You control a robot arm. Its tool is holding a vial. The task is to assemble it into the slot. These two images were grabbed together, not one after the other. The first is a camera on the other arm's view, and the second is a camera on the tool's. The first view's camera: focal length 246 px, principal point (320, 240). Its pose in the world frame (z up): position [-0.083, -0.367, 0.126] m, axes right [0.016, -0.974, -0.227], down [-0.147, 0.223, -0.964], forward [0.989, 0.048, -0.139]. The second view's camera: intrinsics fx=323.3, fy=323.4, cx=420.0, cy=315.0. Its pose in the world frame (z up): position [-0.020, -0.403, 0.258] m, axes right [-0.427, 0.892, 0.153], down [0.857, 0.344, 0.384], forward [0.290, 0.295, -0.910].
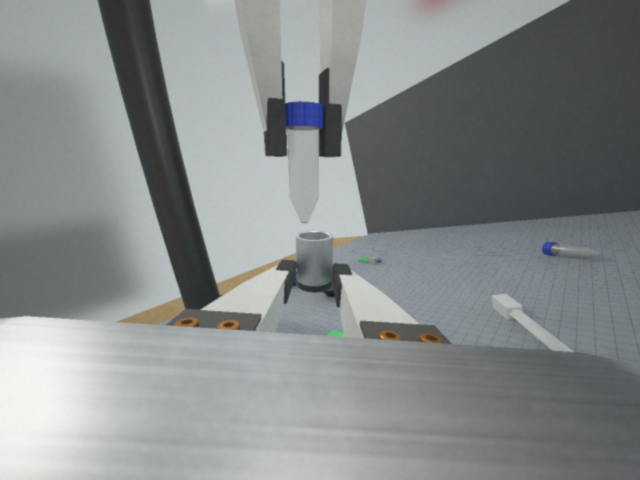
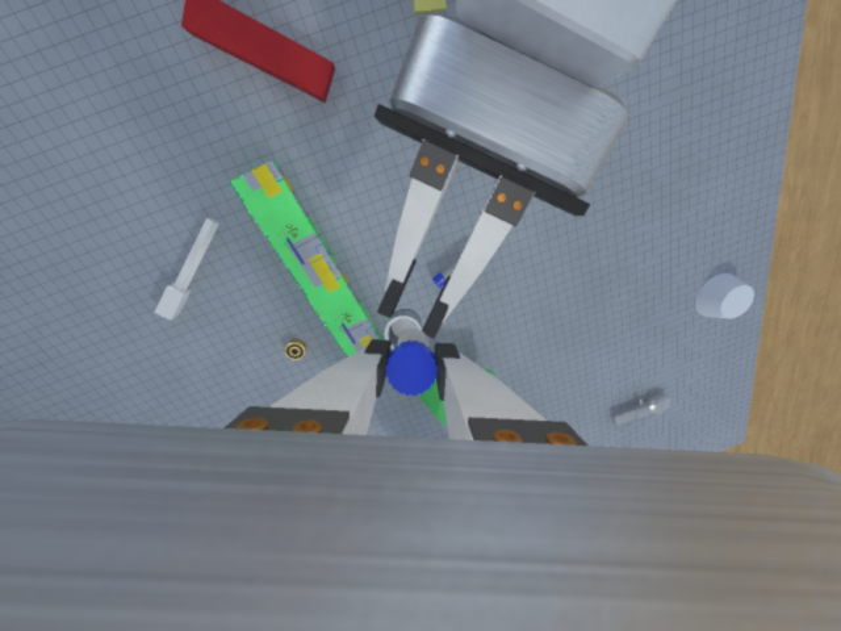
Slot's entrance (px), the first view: (314, 235)
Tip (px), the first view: (304, 222)
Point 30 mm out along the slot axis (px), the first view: (314, 173)
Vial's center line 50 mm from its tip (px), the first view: (302, 107)
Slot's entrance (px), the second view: (403, 334)
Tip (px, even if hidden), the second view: (413, 337)
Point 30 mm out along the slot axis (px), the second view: (400, 349)
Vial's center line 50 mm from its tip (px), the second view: (411, 370)
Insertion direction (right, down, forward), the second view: [-0.01, -0.16, 0.99]
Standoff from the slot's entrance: 7 mm
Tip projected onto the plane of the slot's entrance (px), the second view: (413, 334)
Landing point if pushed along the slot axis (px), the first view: (304, 236)
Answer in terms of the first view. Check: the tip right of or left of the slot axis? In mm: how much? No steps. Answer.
Left, 5 mm
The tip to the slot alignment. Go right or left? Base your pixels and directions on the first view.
Right
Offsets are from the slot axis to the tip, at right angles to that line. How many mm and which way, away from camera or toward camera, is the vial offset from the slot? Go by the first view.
2 mm toward the camera.
